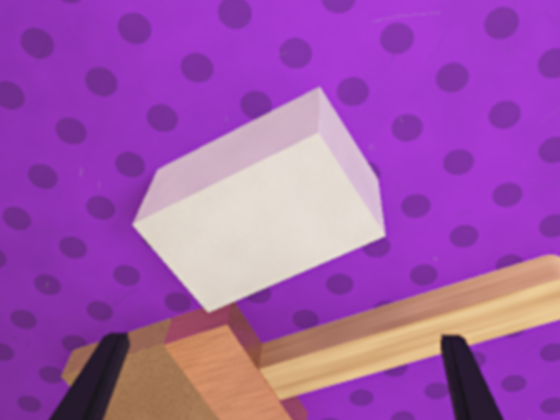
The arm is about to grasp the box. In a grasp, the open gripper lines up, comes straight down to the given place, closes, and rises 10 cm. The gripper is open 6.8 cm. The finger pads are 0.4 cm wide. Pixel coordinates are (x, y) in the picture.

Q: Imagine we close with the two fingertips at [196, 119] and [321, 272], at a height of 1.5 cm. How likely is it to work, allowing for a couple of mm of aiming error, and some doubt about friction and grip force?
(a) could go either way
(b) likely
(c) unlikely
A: b
